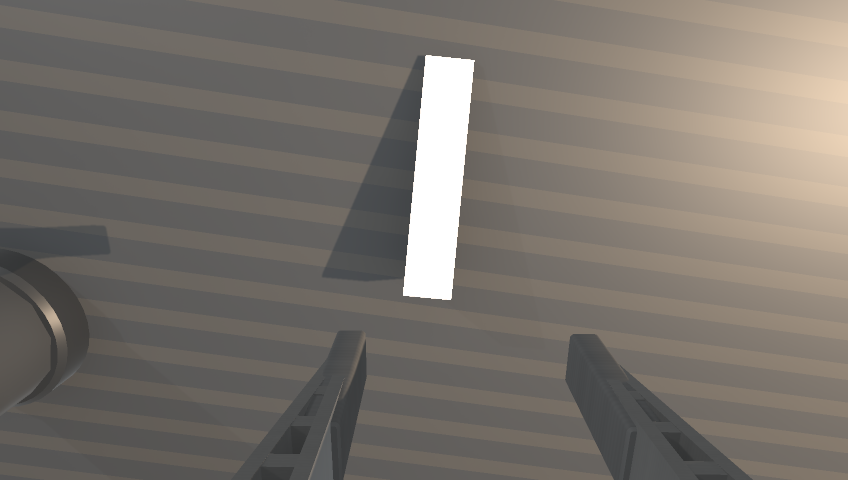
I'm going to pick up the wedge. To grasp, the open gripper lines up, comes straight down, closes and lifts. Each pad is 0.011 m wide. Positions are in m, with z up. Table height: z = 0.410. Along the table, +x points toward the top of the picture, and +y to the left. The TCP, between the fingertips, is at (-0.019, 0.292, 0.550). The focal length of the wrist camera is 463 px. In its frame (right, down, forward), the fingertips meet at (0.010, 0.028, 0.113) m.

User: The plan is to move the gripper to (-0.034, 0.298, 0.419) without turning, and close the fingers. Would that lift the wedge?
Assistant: Yes

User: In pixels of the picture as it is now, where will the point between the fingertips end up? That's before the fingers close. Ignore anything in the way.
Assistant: (433, 251)

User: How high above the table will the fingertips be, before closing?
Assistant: 0.009 m

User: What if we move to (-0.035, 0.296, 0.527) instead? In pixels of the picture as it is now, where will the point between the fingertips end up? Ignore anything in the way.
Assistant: (445, 363)

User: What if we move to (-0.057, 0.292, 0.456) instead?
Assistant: (448, 323)

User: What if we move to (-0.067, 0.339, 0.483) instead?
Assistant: (337, 374)

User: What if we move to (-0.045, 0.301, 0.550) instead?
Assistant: (427, 446)
